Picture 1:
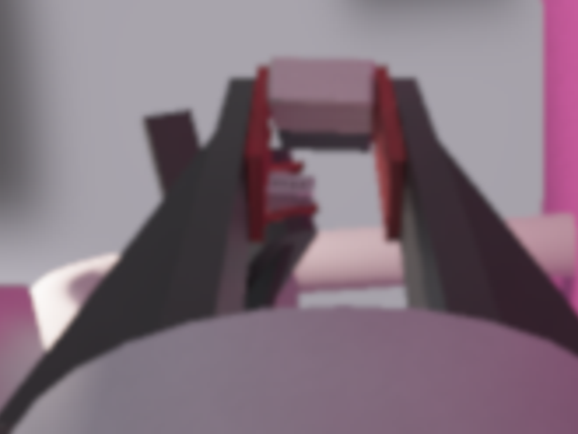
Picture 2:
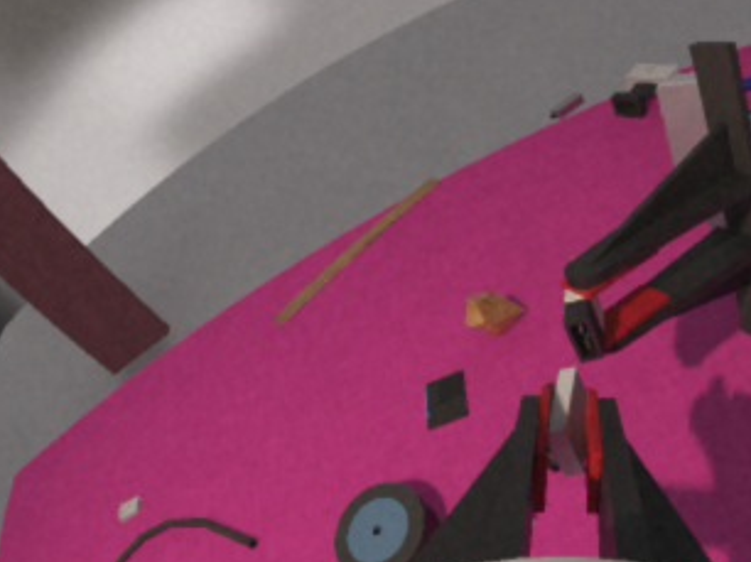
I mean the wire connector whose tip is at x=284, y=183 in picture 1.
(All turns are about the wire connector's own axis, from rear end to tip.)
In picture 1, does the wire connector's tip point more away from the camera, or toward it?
toward

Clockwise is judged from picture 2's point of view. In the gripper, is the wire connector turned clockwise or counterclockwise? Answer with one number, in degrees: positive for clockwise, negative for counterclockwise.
-21
